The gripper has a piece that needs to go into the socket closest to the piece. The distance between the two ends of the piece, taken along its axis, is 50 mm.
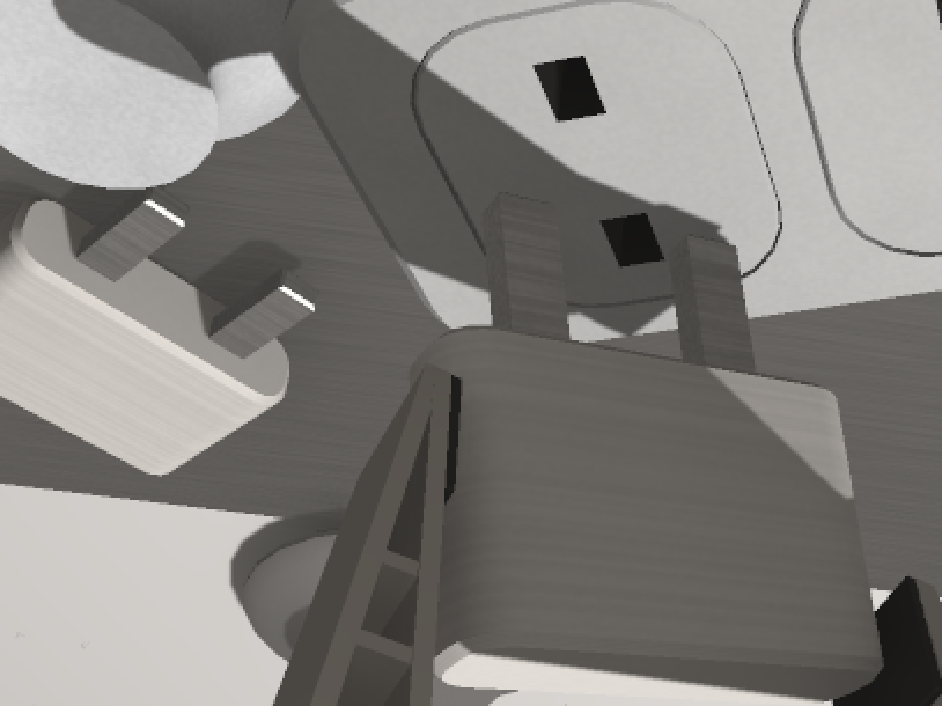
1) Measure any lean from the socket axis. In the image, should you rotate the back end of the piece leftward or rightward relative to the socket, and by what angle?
Leftward, 10°
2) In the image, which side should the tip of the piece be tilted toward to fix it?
Right
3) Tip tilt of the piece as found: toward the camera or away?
As found, the tip is tilted 11° toward the camera.
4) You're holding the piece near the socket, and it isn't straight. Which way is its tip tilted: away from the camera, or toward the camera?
toward
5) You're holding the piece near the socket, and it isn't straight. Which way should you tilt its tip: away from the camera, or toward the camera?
away
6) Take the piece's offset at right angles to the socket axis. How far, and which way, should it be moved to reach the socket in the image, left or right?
1.6 mm left
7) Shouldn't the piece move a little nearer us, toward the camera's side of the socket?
Yes
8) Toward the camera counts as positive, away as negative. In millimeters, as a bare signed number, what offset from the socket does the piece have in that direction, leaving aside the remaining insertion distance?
-2.8
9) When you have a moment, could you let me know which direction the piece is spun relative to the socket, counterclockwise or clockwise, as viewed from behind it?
Counterclockwise
